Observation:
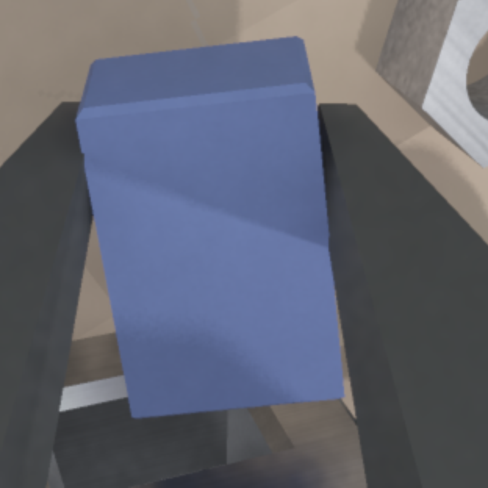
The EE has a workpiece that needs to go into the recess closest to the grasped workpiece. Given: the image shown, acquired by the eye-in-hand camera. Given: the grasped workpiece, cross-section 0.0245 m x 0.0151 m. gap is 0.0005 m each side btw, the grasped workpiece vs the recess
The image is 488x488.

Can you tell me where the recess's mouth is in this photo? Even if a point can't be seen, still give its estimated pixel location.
[154, 421]
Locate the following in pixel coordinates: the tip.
[237, 371]
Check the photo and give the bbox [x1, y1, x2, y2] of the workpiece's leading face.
[140, 329, 337, 418]
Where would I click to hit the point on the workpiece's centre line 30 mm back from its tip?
[206, 151]
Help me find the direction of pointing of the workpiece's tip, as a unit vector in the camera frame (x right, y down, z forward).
[0.13, 0.92, 0.38]
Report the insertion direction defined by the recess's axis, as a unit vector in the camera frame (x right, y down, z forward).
[0.00, 0.93, 0.38]
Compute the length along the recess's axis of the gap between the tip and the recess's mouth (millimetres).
8.8 mm
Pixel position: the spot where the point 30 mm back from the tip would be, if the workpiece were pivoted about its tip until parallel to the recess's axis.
[241, 149]
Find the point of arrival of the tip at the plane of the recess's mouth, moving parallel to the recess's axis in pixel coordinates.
[236, 429]
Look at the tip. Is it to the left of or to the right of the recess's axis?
right
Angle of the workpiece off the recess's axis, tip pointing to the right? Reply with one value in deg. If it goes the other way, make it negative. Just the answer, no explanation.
7
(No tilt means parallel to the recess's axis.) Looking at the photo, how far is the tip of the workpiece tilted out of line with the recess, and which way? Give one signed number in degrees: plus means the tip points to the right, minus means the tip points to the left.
7°
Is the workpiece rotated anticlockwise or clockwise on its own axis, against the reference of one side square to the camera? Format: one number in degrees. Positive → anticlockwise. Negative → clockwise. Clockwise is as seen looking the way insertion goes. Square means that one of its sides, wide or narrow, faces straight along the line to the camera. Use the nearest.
-4
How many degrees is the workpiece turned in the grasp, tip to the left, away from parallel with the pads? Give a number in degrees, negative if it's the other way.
-7
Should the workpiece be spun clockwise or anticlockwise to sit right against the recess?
anticlockwise
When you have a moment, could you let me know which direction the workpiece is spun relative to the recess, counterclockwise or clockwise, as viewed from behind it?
Clockwise
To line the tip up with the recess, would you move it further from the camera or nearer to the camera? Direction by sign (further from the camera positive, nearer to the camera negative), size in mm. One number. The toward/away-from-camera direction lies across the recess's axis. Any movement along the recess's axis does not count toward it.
1.6
